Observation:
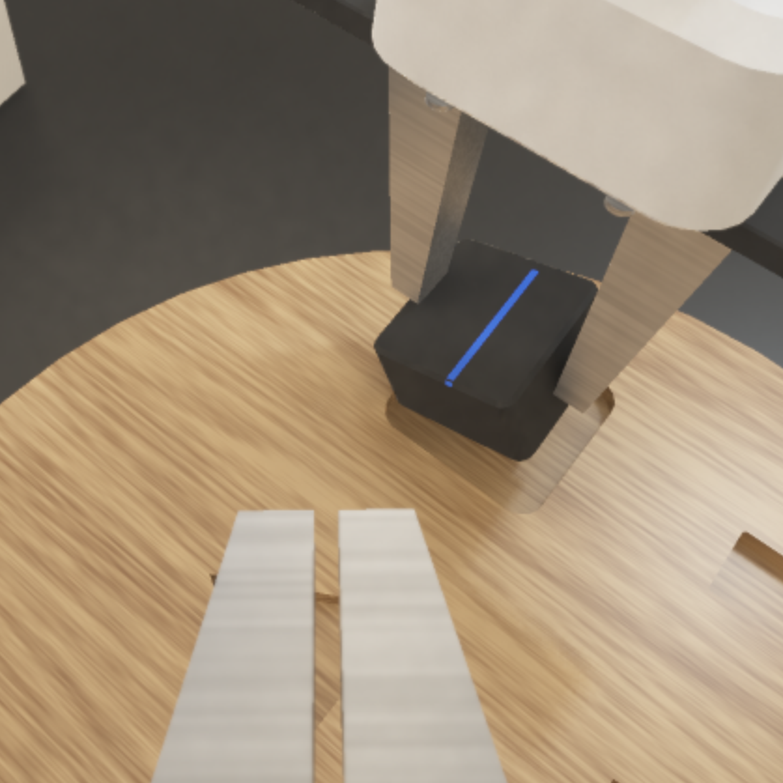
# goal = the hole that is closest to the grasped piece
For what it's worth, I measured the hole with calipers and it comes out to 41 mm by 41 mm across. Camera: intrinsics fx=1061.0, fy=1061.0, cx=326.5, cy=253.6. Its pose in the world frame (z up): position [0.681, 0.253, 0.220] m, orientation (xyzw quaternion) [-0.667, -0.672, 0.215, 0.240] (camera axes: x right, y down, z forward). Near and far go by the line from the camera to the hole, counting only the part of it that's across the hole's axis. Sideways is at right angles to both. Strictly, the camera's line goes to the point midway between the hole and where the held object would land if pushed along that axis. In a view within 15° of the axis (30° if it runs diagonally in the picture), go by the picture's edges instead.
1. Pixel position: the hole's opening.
(500, 404)
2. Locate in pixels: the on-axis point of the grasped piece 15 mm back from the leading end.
(488, 331)
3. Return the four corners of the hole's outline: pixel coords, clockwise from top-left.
(477, 300), (623, 395), (527, 524), (374, 413)
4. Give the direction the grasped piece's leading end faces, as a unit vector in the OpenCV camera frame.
[0.30, 0.68, 0.67]
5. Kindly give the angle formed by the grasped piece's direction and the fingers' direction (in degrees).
23
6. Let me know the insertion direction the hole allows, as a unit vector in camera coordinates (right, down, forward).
[-0.04, 0.61, 0.79]
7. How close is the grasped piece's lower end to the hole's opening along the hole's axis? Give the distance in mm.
8.6 mm
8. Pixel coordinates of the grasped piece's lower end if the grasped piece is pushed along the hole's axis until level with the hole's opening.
(495, 393)
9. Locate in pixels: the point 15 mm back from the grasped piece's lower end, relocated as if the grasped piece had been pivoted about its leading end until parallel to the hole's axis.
(513, 337)
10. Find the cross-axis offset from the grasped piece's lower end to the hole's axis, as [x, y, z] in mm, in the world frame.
[3.0, 0.8, 0.0]
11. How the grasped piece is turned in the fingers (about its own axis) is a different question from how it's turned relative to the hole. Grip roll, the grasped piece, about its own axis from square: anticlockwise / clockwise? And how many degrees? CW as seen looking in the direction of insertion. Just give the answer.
1° anticlockwise
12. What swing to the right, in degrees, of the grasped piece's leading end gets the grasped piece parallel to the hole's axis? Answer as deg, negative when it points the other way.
-21
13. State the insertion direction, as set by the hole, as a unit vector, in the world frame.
[0.00, 0.00, -1.00]
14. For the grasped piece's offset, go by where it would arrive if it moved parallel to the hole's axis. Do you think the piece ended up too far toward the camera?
No
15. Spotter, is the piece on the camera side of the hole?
No
